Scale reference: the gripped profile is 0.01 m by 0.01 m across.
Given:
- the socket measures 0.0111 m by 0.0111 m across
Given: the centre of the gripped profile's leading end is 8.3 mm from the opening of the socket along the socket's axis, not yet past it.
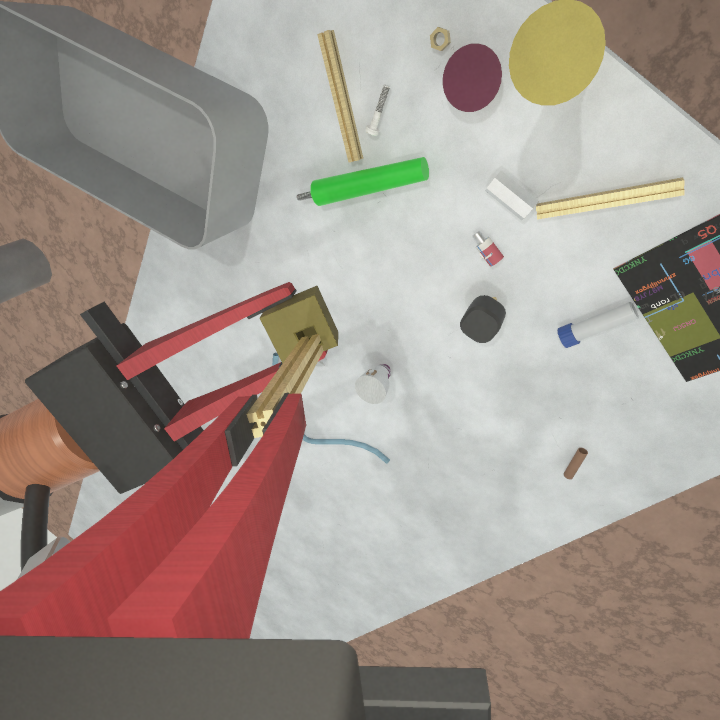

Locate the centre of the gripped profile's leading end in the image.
(312, 344)
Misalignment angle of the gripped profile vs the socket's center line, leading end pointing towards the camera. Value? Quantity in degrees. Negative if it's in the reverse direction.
0
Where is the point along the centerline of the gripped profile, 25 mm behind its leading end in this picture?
(303, 359)
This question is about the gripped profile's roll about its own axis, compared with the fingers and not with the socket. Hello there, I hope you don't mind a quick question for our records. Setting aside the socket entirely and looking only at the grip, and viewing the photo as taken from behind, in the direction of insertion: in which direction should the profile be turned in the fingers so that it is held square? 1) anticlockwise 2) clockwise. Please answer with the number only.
2
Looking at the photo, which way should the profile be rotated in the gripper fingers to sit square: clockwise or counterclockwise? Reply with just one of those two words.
clockwise
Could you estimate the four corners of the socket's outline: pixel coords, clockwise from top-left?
(295, 333), (313, 326), (321, 343), (303, 350)
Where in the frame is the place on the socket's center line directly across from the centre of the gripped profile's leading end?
(307, 343)
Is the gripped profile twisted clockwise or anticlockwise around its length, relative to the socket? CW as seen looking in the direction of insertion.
clockwise
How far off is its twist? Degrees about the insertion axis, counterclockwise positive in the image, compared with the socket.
-9
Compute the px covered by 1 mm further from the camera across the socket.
1.7
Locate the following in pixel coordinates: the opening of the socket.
(308, 338)
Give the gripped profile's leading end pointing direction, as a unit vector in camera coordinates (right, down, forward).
[0.10, -0.34, 0.94]
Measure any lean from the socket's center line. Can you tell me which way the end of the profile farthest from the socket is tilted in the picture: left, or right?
Left
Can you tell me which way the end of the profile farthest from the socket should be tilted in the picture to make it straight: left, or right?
Right
